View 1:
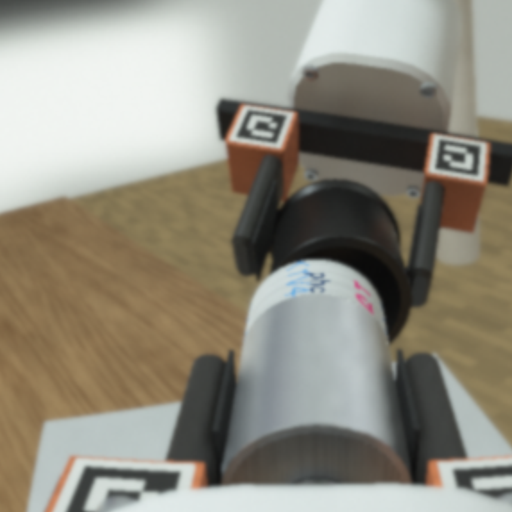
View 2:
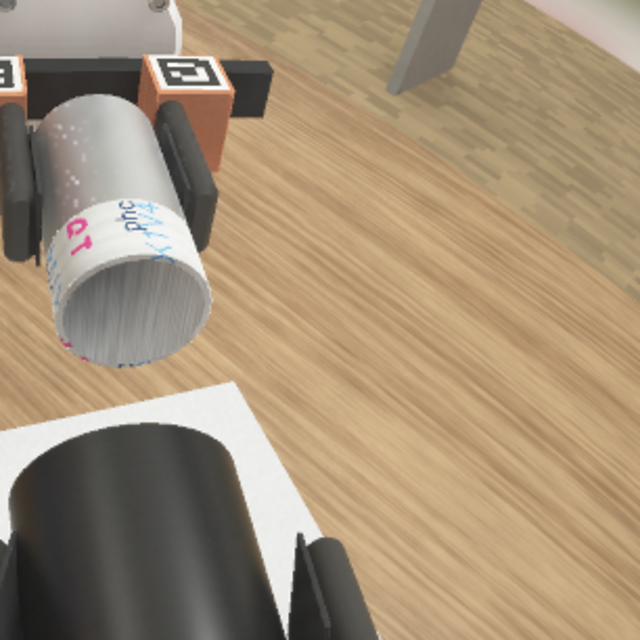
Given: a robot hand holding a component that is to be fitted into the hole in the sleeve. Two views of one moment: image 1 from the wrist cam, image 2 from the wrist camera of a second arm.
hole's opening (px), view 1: (339, 303)
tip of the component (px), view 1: (315, 320)
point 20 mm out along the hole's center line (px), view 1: (343, 346)
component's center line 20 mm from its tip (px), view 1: (316, 377)
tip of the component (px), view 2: (134, 315)
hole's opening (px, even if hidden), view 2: (122, 491)
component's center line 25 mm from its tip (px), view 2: (111, 221)
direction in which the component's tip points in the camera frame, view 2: [0.18, 0.71, -0.68]
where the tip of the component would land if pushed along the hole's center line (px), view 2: (167, 449)
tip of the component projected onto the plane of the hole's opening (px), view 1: (315, 264)
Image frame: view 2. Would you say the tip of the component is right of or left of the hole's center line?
right
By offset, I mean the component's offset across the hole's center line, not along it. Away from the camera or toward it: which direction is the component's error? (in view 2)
Toward the camera.
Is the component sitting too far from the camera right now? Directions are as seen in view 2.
No
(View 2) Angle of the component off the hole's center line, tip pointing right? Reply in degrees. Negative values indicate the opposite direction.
0
